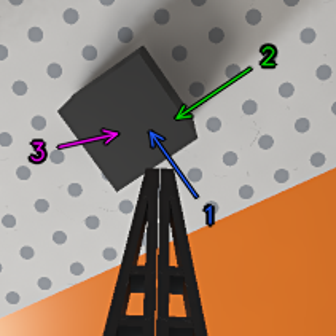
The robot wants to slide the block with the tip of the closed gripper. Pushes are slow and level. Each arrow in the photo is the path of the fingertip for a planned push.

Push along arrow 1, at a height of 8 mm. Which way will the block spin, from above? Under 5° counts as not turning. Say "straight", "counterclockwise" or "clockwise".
straight
